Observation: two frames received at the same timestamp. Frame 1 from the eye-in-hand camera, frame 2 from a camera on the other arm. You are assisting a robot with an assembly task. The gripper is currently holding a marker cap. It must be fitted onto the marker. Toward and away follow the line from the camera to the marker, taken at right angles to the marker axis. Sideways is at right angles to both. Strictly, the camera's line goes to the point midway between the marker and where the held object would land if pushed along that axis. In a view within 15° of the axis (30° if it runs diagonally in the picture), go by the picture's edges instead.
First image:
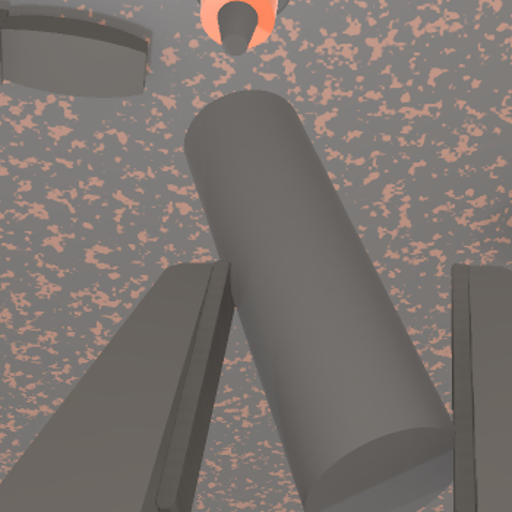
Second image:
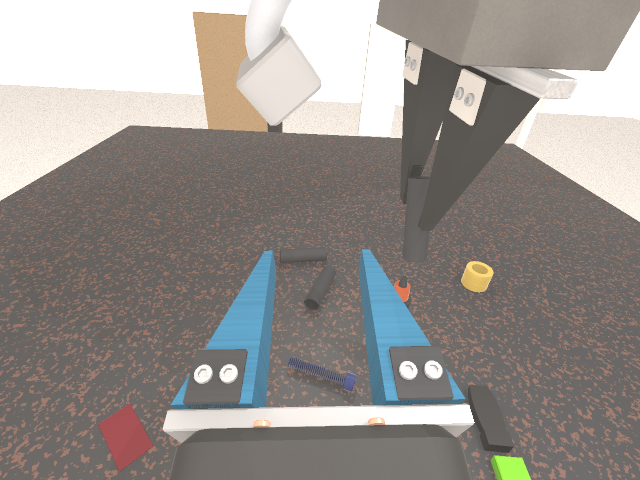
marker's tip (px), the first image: [234, 45]
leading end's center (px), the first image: [242, 137]
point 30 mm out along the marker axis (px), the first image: [217, 196]
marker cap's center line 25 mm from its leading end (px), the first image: [300, 274]
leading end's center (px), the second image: [414, 258]
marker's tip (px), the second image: [404, 277]
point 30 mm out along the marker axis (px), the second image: [414, 240]
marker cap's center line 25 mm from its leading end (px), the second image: [417, 220]
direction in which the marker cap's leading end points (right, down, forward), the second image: [0.00, 0.96, 0.29]
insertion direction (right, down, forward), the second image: [-0.05, 0.83, 0.56]
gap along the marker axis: 15 mm
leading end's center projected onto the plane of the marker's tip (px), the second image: [409, 275]
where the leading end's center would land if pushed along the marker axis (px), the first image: [248, 70]
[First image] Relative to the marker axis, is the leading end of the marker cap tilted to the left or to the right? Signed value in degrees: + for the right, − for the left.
-17
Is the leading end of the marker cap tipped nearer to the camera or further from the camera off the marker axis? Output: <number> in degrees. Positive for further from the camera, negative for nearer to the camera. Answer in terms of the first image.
4
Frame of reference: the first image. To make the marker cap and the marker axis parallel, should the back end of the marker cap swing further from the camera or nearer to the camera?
further
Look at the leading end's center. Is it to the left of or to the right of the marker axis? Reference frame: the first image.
right
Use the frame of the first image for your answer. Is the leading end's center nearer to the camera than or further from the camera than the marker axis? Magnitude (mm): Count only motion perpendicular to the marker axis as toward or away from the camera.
4 mm further
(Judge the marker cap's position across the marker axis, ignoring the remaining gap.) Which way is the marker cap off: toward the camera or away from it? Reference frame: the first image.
Away from the camera, 4 mm.
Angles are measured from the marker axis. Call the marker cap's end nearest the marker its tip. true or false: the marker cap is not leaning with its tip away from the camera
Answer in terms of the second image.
true
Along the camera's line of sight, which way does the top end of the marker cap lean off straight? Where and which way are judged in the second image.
Away from the camera
